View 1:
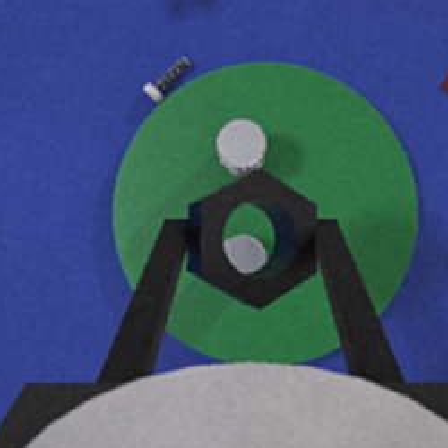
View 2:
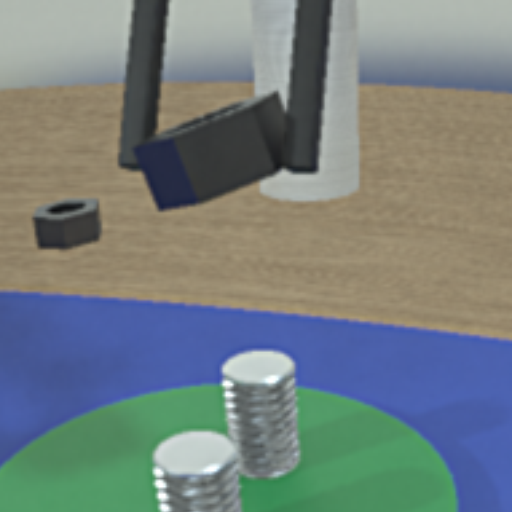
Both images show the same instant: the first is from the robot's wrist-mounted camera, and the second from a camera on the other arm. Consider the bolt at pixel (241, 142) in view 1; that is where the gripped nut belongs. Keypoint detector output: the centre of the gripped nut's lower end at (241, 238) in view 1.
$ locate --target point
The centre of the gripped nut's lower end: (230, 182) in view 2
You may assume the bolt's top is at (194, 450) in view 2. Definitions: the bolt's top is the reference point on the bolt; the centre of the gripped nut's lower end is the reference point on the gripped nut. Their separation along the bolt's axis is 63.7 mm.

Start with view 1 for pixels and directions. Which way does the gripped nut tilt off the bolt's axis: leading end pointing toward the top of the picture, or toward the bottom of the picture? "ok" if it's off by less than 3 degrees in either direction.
ok
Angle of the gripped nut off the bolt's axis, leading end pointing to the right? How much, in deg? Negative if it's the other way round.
-18
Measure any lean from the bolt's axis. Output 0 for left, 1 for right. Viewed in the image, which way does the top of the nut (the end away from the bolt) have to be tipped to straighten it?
0
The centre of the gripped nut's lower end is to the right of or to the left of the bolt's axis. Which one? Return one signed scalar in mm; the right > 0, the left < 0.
1.3
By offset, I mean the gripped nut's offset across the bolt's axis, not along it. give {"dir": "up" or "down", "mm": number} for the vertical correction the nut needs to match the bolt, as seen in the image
{"dir": "up", "mm": 44.9}
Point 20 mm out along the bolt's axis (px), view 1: (240, 134)
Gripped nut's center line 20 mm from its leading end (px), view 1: (260, 238)
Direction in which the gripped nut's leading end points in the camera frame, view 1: [-0.32, 0.07, 0.95]
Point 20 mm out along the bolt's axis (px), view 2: (186, 386)
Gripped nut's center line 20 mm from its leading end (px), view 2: (205, 119)
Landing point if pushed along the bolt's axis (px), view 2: (244, 378)
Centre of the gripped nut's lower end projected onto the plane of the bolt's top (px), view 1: (243, 238)
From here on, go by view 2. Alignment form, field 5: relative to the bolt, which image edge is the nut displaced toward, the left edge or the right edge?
Right edge
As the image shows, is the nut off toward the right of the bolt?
Yes
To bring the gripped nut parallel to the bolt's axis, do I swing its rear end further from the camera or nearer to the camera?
Nearer
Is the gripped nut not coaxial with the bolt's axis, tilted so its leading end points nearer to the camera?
Yes
